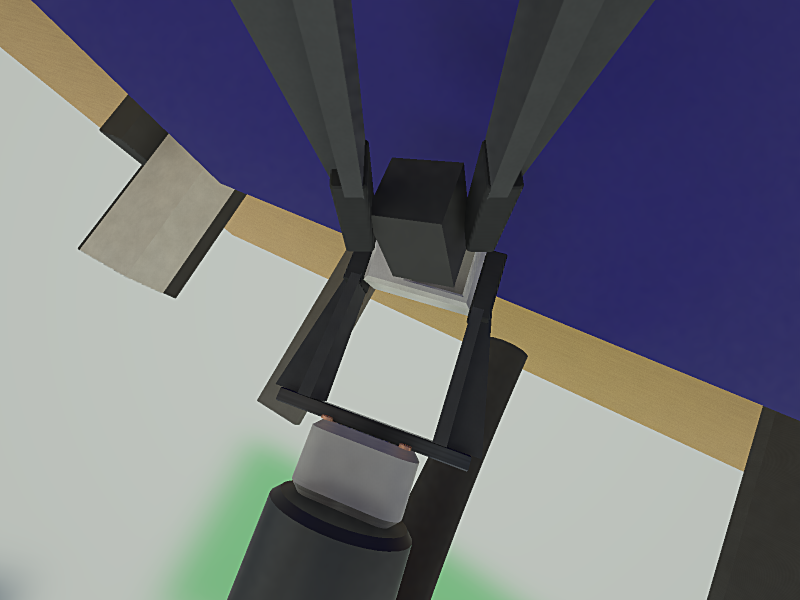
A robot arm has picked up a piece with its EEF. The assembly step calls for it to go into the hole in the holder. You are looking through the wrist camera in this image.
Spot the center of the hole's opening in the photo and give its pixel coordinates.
[442, 258]
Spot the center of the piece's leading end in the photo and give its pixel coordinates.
[432, 255]
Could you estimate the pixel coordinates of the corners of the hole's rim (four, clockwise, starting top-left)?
[422, 225], [479, 238], [462, 294], [405, 278]
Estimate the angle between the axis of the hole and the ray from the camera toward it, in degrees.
16°
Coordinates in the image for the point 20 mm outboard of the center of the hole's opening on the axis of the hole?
[439, 245]
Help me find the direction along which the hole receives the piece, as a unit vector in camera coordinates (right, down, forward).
[0.16, 0.17, 0.97]
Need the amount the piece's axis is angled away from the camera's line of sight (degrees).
36°
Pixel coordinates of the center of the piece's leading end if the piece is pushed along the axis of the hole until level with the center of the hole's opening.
[437, 275]
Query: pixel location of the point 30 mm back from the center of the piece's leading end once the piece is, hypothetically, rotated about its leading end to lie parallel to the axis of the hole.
[424, 225]
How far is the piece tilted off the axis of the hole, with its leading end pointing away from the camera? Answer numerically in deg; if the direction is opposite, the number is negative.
-19
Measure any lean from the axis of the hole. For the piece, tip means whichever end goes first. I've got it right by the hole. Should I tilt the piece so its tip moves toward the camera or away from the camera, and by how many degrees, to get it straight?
Tip away from the camera, 19°
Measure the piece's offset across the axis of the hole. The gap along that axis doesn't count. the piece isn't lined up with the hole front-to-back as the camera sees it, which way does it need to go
back, away from the camera
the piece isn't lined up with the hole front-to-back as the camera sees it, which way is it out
forward, toward the camera
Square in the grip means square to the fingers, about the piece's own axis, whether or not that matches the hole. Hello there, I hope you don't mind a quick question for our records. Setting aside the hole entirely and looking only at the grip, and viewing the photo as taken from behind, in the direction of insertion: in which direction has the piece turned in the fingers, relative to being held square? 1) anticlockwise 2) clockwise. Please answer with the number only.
2
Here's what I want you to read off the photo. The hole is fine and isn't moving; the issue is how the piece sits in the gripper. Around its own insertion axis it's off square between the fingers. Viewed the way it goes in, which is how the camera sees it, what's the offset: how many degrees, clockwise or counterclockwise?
19 degrees clockwise
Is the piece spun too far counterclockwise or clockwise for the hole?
Counterclockwise
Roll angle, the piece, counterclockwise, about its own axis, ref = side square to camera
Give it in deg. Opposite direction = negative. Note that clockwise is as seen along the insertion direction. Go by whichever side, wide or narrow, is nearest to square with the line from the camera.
-29
